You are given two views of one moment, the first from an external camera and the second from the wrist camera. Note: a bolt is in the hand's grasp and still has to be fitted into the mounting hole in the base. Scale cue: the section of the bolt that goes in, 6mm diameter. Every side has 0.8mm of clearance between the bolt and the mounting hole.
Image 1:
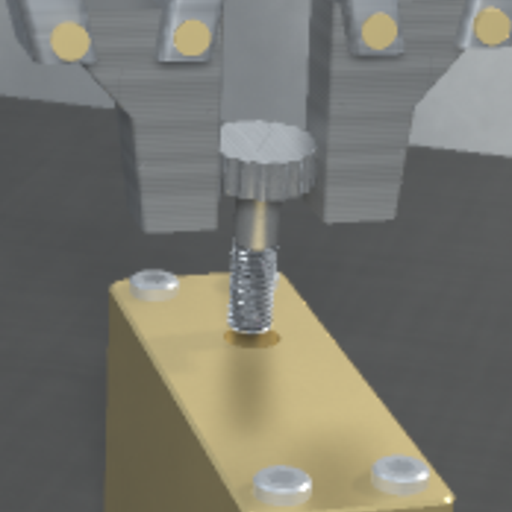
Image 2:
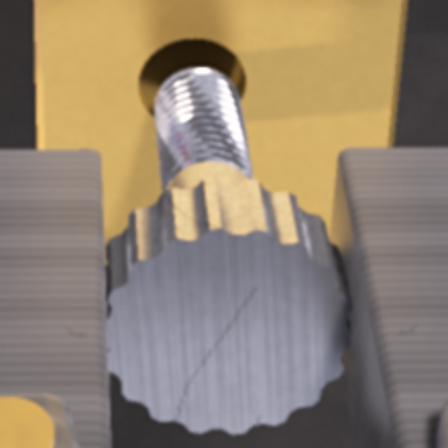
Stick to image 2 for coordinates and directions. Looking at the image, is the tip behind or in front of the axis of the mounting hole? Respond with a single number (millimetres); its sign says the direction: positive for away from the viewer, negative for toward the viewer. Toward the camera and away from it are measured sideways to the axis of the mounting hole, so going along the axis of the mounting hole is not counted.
0.6
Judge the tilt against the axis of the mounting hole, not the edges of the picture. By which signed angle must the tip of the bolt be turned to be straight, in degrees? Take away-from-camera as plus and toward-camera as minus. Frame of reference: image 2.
-4°
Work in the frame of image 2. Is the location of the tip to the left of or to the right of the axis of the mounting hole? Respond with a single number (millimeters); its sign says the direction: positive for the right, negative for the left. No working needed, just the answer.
0.2
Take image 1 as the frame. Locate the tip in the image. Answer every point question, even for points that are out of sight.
[249, 325]
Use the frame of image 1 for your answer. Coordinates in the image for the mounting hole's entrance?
[252, 337]
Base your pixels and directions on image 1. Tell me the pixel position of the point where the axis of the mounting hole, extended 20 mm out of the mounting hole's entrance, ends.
[258, 195]
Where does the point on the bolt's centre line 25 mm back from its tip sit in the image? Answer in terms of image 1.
[261, 151]
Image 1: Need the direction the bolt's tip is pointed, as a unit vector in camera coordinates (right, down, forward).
[-0.06, 0.93, 0.36]
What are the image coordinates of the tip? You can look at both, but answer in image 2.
[197, 103]
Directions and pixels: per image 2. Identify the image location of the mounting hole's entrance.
[192, 84]
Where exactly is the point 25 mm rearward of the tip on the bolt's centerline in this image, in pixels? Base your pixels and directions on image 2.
[225, 320]
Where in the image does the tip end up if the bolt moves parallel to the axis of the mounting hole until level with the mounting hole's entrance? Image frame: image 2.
[195, 91]
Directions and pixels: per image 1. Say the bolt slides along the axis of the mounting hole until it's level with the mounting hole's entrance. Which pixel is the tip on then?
[249, 335]
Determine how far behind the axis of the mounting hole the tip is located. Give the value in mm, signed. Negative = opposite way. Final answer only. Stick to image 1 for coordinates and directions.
0.5
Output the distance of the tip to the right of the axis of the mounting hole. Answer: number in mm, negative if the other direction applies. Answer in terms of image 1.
-0.4
